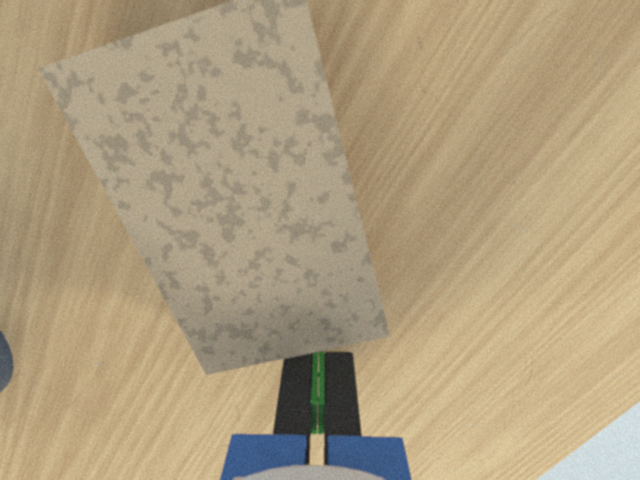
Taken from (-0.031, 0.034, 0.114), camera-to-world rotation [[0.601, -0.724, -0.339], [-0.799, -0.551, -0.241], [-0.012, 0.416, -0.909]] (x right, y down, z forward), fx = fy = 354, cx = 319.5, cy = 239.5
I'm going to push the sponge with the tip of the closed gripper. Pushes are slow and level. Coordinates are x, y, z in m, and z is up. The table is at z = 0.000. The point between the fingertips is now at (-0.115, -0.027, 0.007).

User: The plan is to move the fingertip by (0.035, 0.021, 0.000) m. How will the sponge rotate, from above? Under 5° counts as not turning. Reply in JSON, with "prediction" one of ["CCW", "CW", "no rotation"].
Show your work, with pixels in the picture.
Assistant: The push goes from (318, 365) to (330, 276).
In the picture, it goes mostly up.
The center of mass is at (251, 207). Projected to the push's height, it's at (255, 200).
The push's line passes right of the center of mass.
Pushing up, right of the center of mass, turns it counterclockwise.
Answer: {"prediction": "CCW"}
